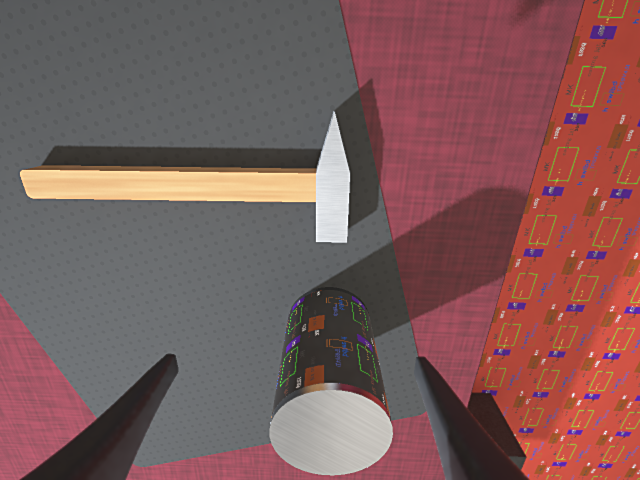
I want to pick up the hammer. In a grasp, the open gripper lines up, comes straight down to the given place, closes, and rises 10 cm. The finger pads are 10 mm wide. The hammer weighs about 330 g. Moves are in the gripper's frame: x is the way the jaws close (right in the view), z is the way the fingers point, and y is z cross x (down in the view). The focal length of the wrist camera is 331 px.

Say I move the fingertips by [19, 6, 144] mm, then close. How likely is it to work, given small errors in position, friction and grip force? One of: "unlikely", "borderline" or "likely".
likely

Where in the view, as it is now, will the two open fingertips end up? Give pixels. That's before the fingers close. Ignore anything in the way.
[278, 233] and [391, 234]

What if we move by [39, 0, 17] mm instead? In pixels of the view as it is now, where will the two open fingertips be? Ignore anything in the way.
[285, 334] and [498, 336]

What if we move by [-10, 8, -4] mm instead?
[150, 386] and [389, 389]
